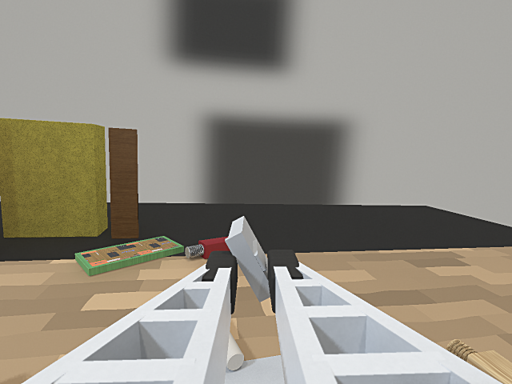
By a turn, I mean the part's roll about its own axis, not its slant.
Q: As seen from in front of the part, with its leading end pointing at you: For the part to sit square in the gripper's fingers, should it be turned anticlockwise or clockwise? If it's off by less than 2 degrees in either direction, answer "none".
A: Anticlockwise

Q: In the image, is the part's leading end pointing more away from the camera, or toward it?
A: Away
